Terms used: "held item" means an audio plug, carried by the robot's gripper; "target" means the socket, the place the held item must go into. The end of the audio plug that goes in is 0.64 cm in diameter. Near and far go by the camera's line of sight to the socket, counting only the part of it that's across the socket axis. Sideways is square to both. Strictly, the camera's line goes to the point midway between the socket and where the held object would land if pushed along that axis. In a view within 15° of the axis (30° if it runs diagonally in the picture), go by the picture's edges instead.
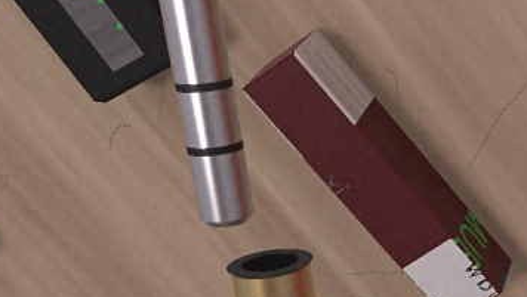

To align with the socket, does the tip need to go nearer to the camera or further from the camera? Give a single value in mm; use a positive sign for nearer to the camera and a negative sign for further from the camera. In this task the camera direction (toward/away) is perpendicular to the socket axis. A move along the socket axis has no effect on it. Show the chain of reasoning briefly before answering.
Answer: Tip at (228, 222), socket at (270, 262)
Gap along the axis ≈ 4.3 mm
Pushed straight in, it lands at (234, 255)
Its miss has a component of 12.7 px further from the camera
Scale that way ≈ 2.48 px/mm
Offset = 12.7 / 2.48 = 5.1 mm
=> +5.1
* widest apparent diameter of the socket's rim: 57 px
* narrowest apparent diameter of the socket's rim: 17 px
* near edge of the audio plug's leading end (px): (229, 226)
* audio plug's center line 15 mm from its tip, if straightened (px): (205, 100)
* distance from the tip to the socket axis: 6.4 mm
